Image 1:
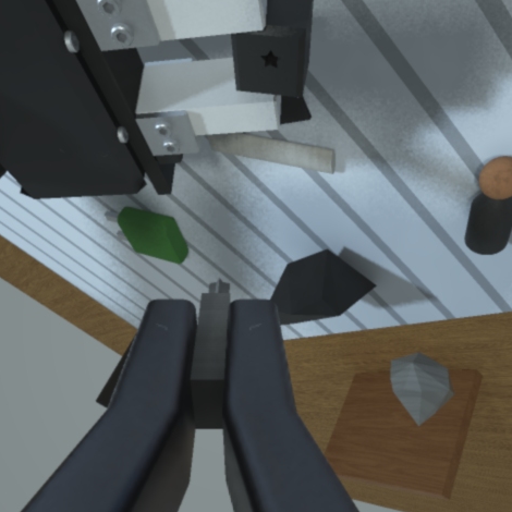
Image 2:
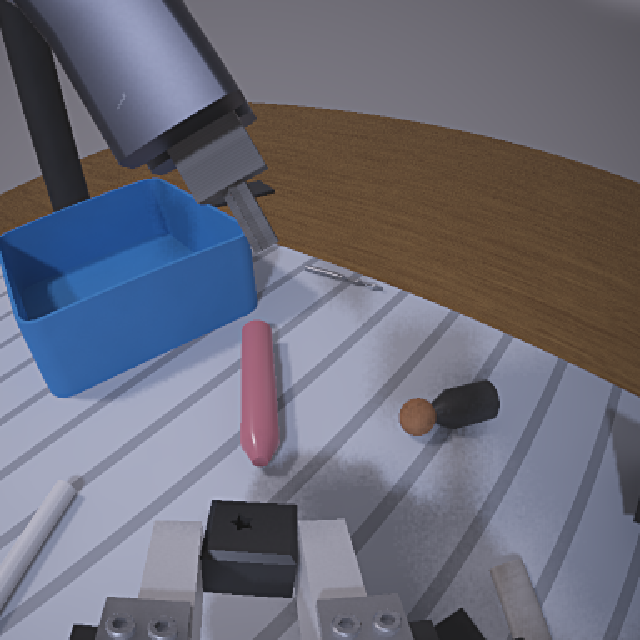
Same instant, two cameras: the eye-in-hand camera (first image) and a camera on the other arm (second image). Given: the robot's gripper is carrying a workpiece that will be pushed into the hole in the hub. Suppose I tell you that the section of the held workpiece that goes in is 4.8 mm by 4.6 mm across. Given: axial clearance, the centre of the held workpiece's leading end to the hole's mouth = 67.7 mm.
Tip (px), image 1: (219, 285)
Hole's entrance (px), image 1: (270, 60)
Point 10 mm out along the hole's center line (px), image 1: (264, 87)
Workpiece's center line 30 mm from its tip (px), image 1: (212, 374)
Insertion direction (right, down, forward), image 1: [0.19, -0.92, 0.35]
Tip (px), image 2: (268, 247)
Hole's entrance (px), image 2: (242, 522)
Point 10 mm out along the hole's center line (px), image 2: (242, 494)
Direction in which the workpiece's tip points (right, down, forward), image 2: [0.48, 0.86, 0.18]
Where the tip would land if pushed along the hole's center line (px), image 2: (262, 525)
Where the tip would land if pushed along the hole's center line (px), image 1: (269, 74)
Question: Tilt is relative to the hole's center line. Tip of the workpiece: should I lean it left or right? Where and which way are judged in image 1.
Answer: Right.
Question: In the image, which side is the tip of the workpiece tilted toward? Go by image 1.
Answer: Left
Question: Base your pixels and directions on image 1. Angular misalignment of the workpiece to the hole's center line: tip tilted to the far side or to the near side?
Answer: Far side
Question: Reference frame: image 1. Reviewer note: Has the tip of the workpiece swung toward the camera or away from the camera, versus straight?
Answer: The tip has swung 31.6° away from the camera.
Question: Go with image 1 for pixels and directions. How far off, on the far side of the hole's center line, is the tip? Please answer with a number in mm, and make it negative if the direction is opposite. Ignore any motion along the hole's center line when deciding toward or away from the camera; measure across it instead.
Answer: 5
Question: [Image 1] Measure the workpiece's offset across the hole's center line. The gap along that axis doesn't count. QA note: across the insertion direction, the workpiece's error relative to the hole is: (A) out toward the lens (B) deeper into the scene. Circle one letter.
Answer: B
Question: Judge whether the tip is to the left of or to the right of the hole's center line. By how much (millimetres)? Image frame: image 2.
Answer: Right, 5 mm
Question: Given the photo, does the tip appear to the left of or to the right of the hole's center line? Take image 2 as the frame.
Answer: Right
